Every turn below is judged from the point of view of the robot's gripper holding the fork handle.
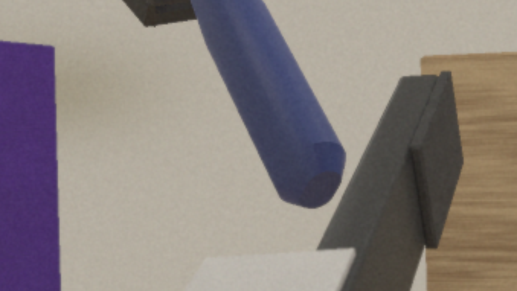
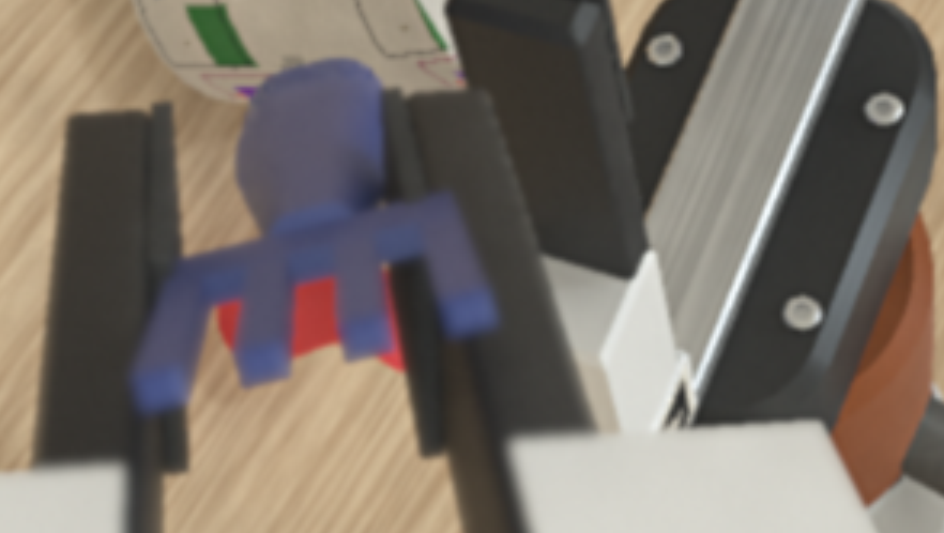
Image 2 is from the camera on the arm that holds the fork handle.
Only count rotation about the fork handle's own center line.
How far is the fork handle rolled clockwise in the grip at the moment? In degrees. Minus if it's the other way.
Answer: -11.0

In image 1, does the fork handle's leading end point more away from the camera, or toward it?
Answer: toward
